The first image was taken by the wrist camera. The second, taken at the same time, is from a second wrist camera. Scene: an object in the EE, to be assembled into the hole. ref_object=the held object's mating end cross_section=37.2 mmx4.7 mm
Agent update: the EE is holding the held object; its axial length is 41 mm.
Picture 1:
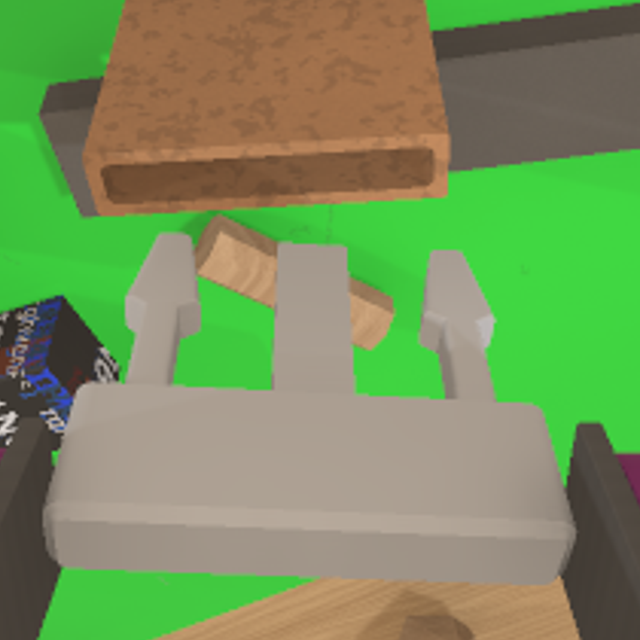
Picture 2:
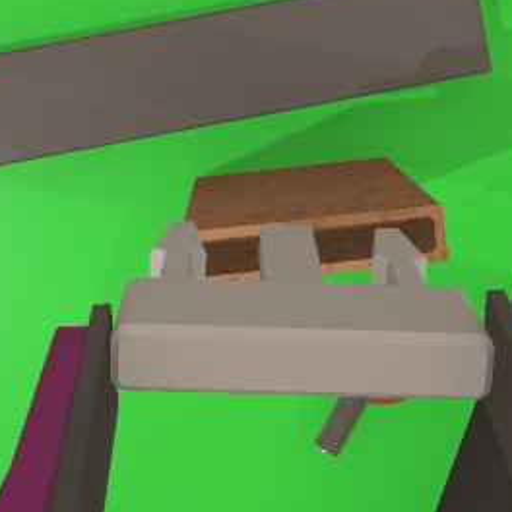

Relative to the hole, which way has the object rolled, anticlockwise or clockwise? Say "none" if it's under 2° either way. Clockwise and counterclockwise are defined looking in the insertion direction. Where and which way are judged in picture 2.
Clockwise
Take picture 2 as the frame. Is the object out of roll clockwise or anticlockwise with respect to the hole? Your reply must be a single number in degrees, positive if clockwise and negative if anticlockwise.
8
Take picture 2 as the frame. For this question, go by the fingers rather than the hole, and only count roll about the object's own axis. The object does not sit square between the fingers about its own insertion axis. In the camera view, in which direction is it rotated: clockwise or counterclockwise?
Clockwise
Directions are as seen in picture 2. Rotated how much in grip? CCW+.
-4°
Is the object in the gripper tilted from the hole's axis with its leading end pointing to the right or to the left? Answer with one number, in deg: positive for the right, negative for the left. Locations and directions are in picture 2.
0
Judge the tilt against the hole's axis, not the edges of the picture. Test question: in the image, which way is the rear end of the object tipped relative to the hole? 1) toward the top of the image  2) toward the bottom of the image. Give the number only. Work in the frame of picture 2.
2
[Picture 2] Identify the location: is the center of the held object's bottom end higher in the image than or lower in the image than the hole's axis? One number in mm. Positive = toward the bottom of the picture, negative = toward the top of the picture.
-3
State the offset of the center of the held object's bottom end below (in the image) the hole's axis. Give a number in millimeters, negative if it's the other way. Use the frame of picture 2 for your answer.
-3
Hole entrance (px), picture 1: (268, 176)
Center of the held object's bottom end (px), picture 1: (311, 259)
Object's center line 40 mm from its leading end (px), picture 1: (312, 548)
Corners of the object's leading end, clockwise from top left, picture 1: (157, 232), (464, 251), (457, 285), (158, 268)
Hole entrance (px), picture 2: (313, 247)
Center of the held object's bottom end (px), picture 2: (284, 239)
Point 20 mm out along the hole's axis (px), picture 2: (324, 278)
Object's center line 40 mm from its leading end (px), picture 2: (303, 364)
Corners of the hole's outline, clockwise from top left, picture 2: (189, 242), (433, 215), (437, 251), (193, 278)
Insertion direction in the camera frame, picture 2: [-0.02, -0.04, 1.00]
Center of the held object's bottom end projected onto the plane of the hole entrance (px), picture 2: (281, 225)
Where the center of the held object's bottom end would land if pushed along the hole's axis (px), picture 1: (310, 200)
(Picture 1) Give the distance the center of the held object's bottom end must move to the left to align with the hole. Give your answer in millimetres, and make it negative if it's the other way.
5
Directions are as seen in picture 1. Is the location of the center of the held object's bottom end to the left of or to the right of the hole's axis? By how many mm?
Right, 5 mm
